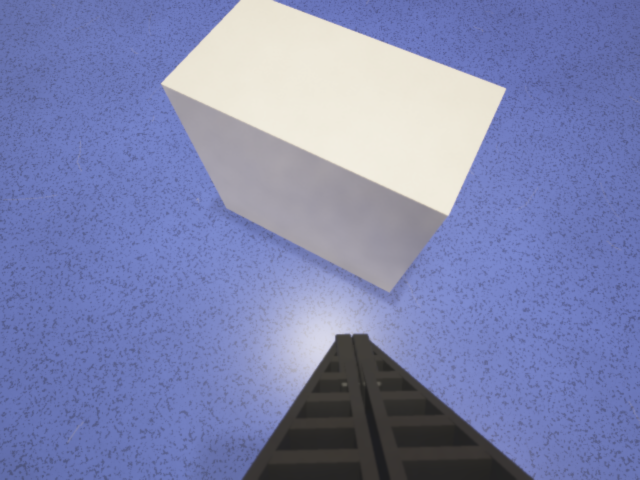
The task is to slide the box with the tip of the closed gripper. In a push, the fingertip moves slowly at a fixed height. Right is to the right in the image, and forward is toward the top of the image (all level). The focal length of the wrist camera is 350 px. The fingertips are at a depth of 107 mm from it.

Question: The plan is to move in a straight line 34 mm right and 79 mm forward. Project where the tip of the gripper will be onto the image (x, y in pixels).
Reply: [430, 140]

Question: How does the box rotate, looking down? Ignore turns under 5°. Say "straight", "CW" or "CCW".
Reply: CCW

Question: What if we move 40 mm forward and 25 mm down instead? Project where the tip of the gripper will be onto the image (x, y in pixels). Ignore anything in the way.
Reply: [343, 257]

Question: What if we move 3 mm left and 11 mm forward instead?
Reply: [339, 317]

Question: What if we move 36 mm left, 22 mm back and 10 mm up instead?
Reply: [215, 437]
